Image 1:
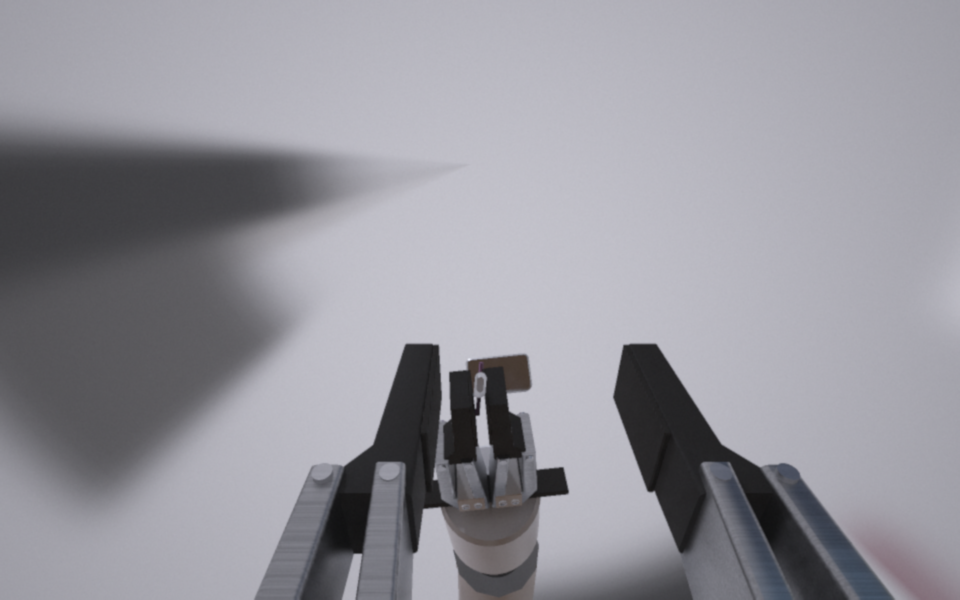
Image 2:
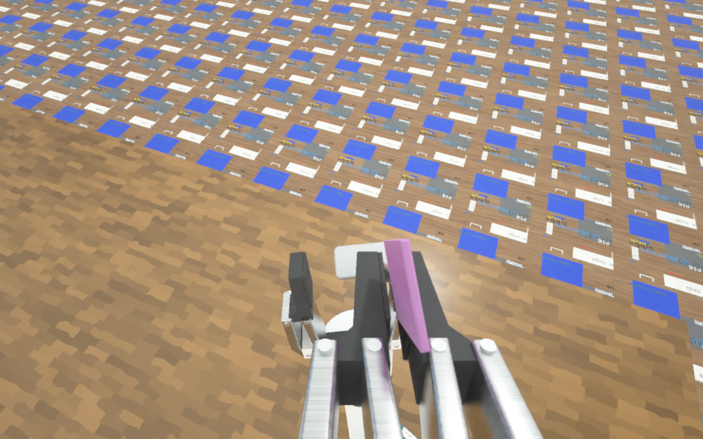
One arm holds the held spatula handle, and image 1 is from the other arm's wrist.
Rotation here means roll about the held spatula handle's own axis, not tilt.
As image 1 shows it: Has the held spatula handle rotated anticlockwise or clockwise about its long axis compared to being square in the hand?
clockwise

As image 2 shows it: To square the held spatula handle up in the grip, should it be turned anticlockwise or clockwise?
clockwise
